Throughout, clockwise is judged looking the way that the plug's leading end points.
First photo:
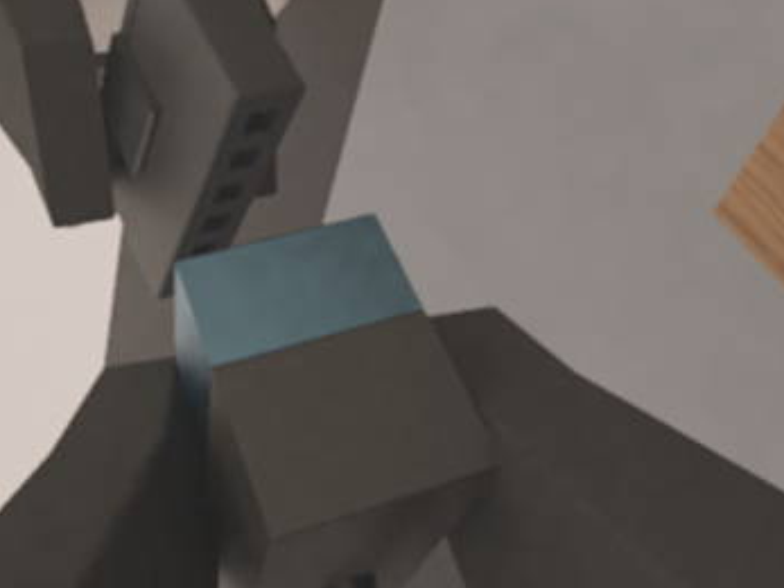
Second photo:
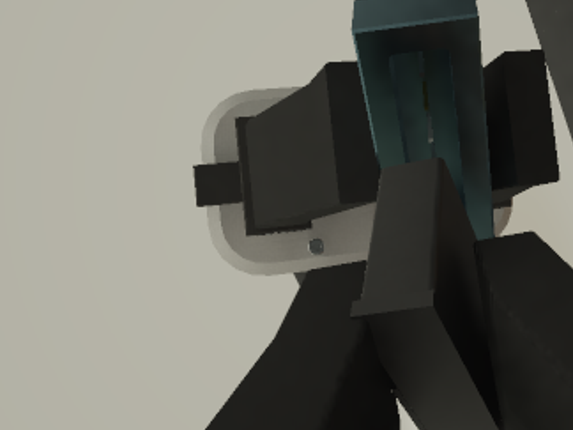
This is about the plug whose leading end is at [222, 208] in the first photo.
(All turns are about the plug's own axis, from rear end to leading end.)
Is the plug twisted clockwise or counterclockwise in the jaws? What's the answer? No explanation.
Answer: counterclockwise

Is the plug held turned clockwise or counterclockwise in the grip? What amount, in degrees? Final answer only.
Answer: counterclockwise, 12 degrees
